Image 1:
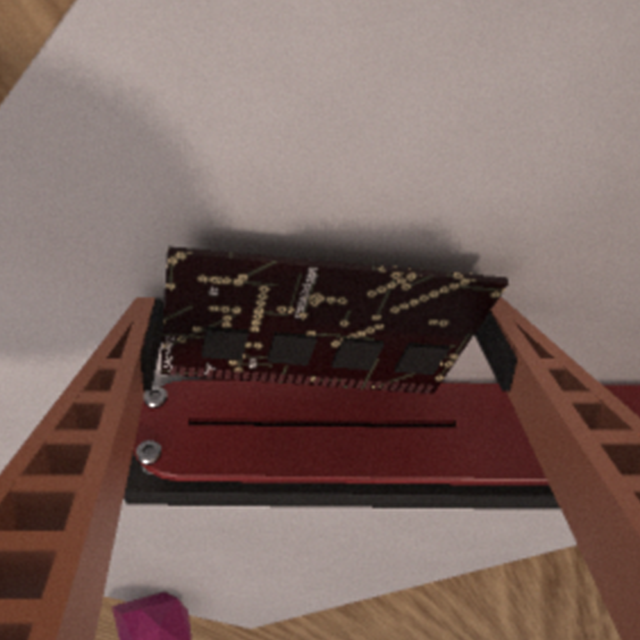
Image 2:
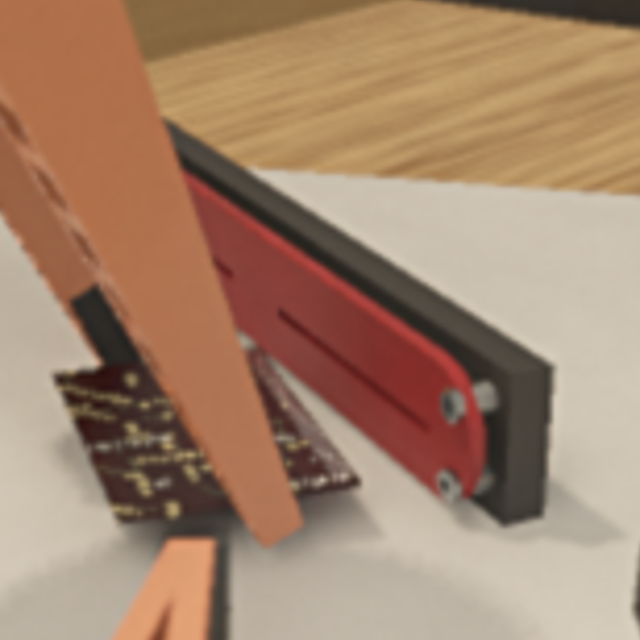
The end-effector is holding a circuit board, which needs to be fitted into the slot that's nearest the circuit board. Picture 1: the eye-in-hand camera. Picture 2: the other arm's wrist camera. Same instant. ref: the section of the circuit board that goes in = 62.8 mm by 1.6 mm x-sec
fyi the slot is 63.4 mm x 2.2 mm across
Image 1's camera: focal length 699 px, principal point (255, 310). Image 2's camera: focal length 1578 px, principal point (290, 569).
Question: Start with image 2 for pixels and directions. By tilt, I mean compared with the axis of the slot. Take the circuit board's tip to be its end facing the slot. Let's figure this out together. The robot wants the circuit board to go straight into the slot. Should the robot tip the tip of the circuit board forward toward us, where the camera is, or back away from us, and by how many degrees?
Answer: Back away from us, 7 degrees.
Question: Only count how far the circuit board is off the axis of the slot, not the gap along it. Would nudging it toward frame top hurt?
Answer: No
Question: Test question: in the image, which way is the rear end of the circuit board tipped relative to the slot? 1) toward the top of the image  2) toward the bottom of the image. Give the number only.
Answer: 1
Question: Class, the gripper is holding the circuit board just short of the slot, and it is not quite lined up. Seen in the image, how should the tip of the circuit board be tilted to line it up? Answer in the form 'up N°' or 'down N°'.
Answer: up 4°
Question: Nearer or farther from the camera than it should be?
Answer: nearer
